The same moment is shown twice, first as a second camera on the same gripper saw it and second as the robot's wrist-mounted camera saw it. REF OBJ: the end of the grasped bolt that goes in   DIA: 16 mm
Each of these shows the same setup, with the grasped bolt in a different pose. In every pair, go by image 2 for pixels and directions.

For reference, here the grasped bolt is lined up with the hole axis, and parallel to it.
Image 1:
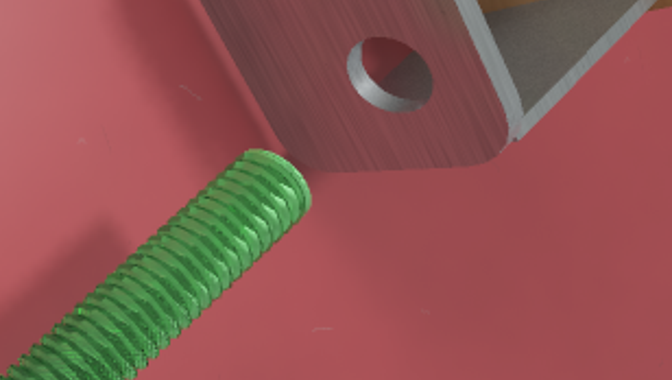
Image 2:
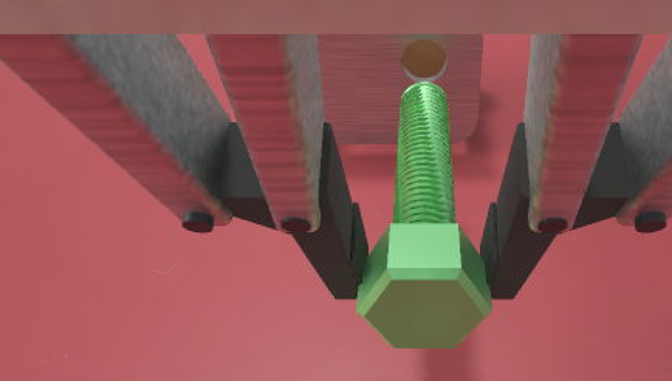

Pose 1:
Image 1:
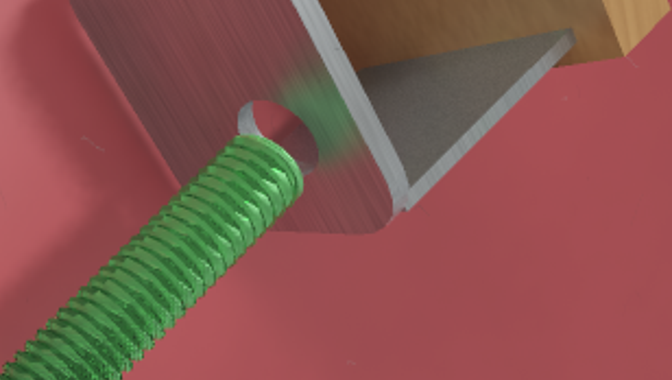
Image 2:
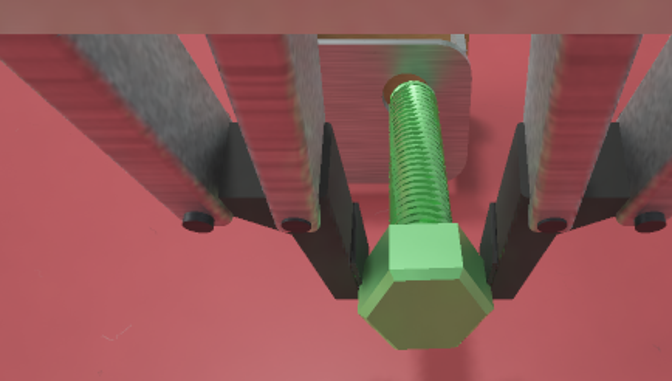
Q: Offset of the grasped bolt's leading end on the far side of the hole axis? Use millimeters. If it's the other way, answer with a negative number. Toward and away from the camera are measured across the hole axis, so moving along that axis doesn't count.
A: -0.8
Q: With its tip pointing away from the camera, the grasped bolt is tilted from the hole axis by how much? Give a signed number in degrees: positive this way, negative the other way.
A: 0
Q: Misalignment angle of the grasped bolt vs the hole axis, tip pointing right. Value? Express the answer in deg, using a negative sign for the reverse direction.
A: -3
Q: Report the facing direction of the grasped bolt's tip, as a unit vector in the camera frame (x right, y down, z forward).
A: [-0.04, -0.69, 0.72]
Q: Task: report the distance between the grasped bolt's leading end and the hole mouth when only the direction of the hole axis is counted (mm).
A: 5.1

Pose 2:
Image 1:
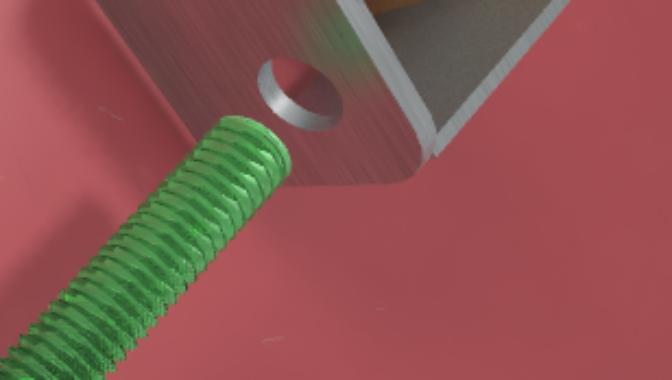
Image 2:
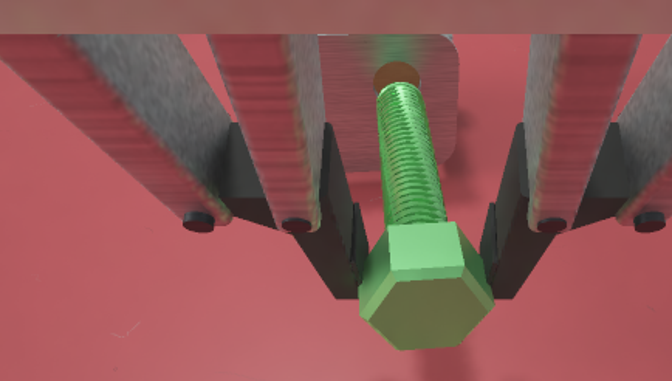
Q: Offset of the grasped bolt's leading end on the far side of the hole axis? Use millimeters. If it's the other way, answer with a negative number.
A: +0.1
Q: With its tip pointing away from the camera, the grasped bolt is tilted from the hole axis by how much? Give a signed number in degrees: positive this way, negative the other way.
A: 0
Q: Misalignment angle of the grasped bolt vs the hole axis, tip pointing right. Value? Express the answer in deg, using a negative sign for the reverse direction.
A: 0
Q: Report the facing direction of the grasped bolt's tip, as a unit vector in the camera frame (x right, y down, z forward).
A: [-0.10, -0.69, 0.72]
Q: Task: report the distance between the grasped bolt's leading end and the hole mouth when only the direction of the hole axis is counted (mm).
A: 13.5

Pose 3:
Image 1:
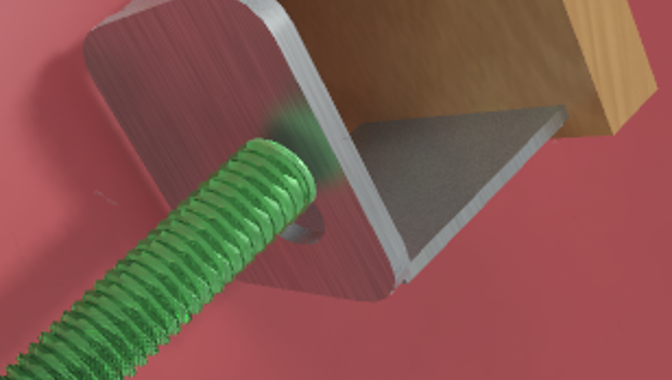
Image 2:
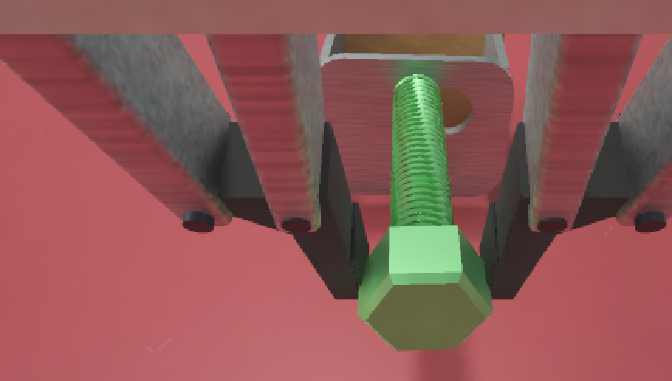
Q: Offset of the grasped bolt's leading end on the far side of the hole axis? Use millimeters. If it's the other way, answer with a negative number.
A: -7.5
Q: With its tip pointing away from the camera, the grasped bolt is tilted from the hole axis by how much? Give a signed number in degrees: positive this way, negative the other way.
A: -2
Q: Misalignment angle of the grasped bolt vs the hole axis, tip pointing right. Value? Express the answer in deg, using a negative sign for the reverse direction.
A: -2
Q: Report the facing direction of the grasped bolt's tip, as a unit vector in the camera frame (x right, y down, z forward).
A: [-0.03, -0.71, 0.70]
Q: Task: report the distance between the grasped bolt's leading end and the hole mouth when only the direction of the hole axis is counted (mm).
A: 2.5

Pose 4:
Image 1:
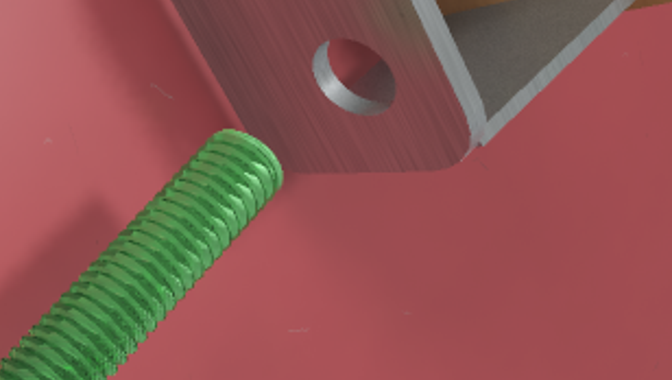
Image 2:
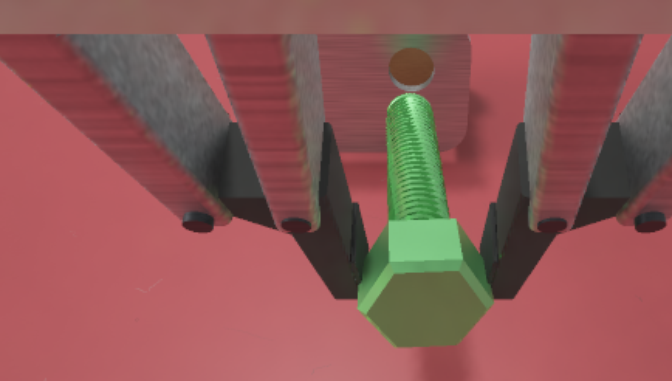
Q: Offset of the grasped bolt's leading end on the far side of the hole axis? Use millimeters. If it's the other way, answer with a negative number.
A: +3.4
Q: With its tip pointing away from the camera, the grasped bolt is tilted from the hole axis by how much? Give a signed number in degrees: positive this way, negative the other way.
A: +5
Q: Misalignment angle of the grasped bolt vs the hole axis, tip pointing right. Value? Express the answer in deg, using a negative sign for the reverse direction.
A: -3
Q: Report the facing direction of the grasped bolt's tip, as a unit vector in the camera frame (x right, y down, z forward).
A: [-0.06, -0.64, 0.76]
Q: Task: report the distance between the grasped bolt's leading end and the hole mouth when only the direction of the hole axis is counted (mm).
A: 25.4
